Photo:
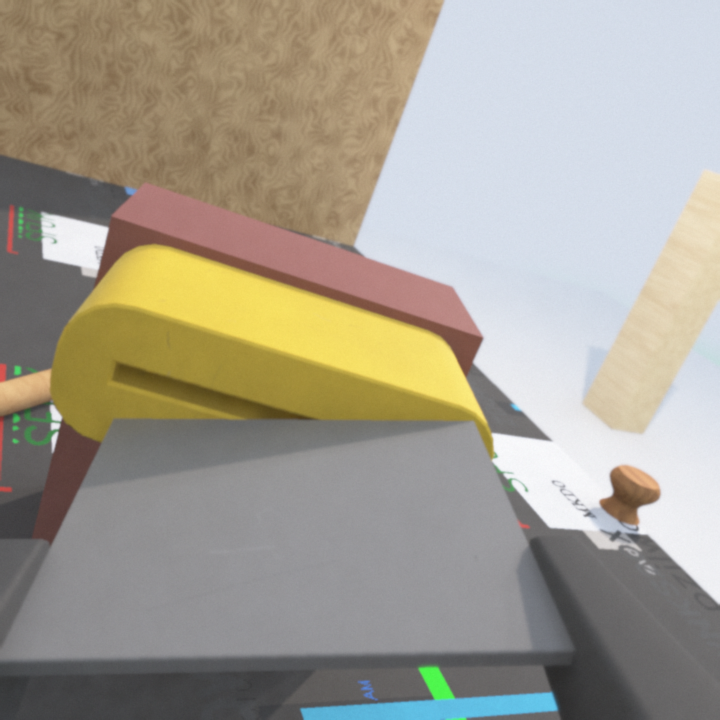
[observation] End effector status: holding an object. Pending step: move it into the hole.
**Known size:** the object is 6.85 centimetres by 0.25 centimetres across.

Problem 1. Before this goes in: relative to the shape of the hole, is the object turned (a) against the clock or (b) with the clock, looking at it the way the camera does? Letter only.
a
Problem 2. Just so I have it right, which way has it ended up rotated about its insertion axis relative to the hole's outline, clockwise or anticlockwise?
Anticlockwise
